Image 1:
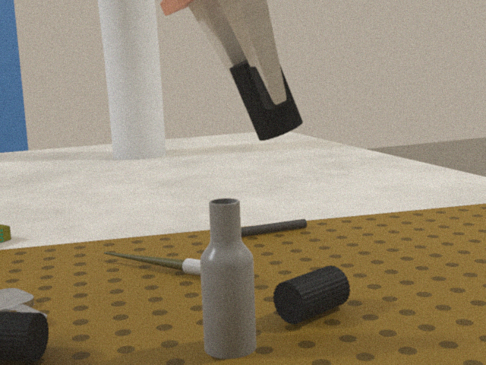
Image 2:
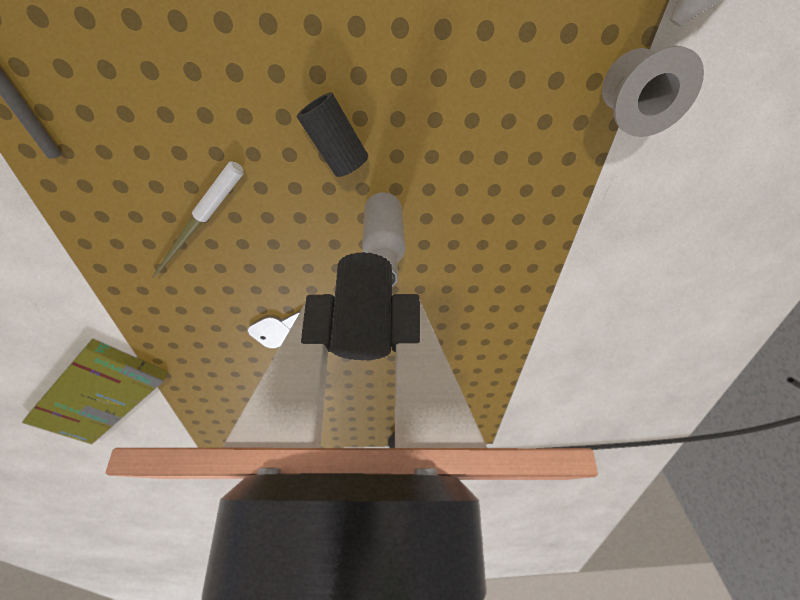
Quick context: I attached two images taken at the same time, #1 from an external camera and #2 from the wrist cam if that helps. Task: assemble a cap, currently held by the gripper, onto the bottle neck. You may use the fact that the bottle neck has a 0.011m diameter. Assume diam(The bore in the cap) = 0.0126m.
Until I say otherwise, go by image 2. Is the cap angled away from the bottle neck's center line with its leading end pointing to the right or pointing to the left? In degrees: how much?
right, 1 degree

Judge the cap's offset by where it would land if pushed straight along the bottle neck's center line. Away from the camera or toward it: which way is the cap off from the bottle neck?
toward

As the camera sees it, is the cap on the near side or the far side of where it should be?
the near side

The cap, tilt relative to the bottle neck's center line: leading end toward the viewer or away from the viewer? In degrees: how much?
toward, 21 degrees

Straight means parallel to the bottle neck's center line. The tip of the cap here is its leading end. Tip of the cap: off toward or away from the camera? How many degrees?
Toward, 21°

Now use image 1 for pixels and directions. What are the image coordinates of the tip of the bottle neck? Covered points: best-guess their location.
(224, 201)

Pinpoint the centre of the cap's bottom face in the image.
(280, 130)

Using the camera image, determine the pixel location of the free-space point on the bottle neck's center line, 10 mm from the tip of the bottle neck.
(223, 173)

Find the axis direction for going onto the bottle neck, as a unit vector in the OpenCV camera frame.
[0.03, 0.98, 0.20]

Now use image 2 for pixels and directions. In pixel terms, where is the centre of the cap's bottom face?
(365, 267)

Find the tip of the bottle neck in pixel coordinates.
(384, 278)

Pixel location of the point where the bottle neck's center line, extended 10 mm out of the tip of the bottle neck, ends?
(384, 295)

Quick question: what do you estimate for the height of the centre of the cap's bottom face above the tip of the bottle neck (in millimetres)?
22.7 mm

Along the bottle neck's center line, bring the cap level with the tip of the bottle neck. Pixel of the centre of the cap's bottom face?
(366, 228)

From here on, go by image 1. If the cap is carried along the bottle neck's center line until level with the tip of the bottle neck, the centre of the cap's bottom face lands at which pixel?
(282, 192)

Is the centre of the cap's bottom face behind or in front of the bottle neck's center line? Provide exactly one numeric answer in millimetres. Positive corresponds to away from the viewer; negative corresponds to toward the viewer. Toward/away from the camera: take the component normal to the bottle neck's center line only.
11.9

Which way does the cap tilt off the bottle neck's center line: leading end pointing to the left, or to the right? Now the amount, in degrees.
right, 21 degrees
